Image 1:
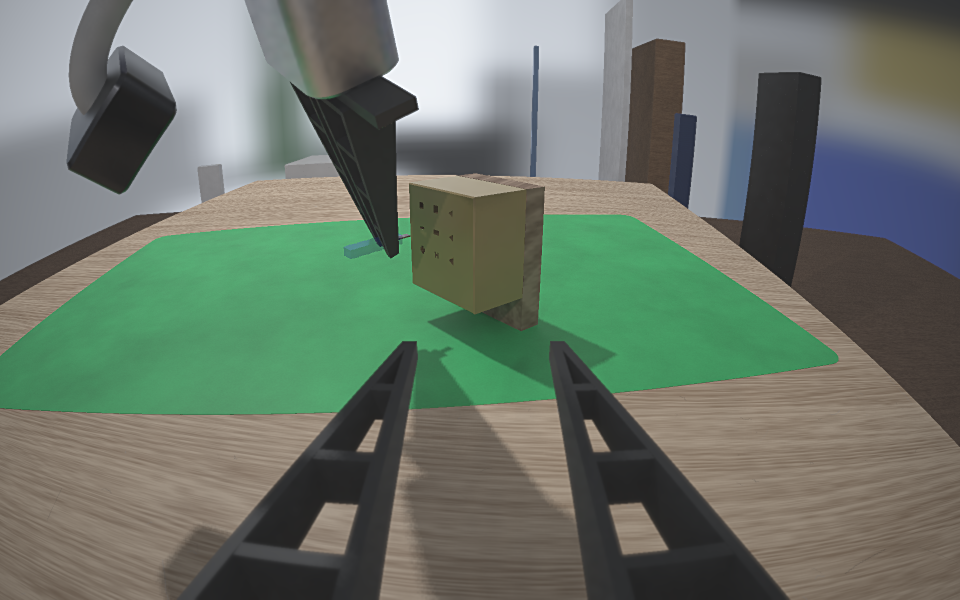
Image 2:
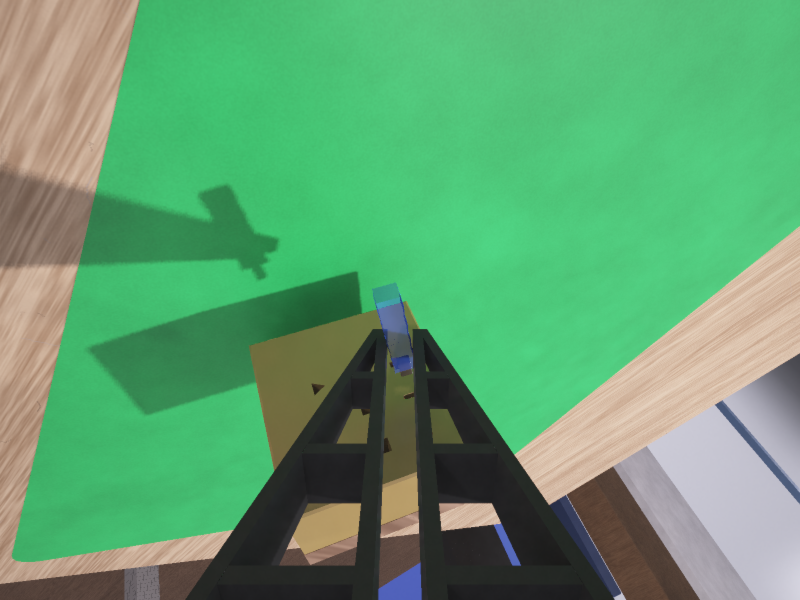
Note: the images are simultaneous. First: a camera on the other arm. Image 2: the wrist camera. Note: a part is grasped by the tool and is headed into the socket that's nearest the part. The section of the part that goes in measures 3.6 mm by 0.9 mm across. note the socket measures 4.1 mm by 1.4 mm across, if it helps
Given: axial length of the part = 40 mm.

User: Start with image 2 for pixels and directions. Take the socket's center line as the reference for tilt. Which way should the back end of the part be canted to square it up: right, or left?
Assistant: It should be canted right.
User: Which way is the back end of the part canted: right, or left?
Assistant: It's canted left.
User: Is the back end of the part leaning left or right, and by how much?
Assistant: Left, 7°
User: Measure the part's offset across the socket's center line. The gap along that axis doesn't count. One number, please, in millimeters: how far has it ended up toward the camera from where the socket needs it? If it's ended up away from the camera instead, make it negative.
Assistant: -2 mm
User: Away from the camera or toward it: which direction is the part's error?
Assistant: Away from the camera.
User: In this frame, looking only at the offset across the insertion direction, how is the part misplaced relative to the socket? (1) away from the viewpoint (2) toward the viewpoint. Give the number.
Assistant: 1
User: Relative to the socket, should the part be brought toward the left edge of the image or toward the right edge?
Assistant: It should be brought toward the right edge.
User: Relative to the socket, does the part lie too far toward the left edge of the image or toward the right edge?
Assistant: It lies too far toward the left edge.
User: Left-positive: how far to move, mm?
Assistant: -1 mm
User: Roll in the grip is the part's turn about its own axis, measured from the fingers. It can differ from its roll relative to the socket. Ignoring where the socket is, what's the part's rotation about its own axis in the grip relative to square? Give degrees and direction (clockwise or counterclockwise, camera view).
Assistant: 14° counterclockwise
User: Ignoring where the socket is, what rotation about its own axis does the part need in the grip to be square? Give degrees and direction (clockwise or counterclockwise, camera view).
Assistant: 14° clockwise
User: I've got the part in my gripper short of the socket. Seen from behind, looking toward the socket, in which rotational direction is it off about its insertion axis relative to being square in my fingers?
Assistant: Counter-clockwise
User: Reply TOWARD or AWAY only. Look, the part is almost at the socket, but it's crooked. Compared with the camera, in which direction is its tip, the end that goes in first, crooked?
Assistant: AWAY
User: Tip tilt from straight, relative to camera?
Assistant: 3° away from the camera.
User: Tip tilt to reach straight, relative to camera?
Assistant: 3° toward the camera.
